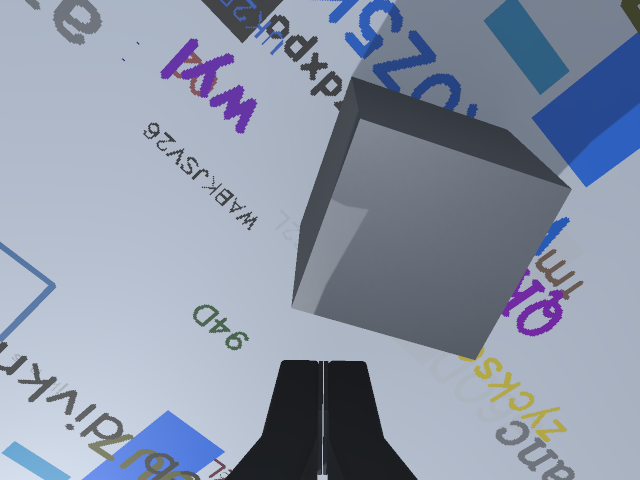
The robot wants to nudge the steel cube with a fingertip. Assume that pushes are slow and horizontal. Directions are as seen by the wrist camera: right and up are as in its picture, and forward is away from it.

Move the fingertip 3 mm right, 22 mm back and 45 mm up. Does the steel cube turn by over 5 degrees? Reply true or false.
true

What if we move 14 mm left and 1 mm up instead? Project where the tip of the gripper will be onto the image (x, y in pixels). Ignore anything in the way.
(261, 385)
